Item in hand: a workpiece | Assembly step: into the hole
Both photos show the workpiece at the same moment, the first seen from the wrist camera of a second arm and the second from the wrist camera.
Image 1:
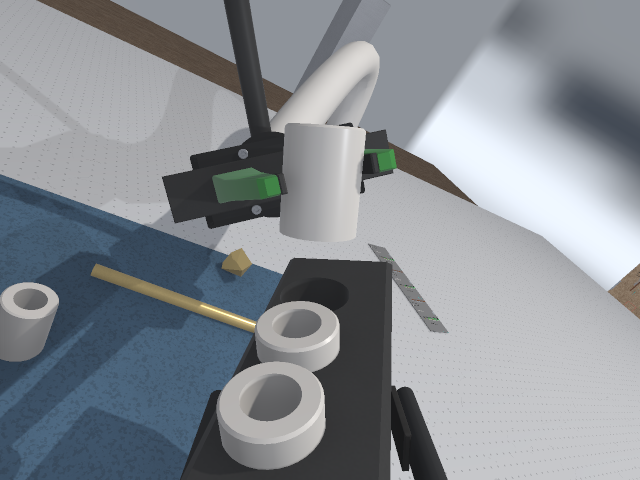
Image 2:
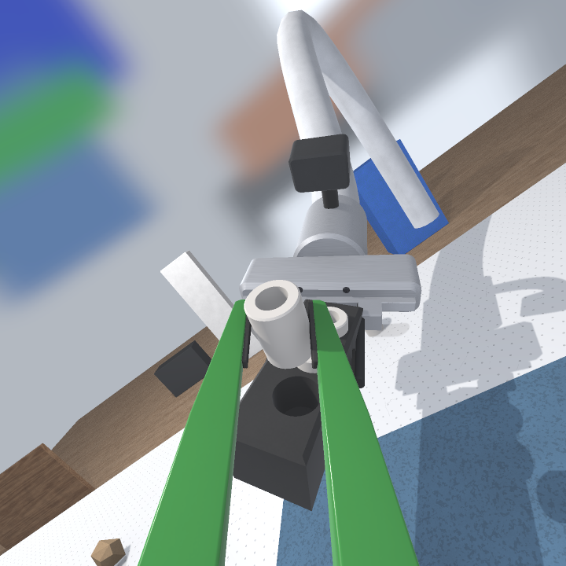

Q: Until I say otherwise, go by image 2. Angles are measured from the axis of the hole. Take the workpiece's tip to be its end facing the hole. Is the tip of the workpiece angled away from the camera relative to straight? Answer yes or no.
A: yes

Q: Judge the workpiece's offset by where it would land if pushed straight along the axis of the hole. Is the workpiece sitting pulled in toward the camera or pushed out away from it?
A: Pushed out away from the camera, 6 mm.

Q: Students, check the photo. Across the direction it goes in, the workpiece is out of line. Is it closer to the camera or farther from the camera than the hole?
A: Farther

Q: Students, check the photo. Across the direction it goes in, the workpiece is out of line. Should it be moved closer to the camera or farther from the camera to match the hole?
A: Closer

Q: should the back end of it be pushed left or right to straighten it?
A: right

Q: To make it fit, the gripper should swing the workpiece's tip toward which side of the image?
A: Left

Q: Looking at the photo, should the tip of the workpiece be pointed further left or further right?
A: It should be pointed further left.
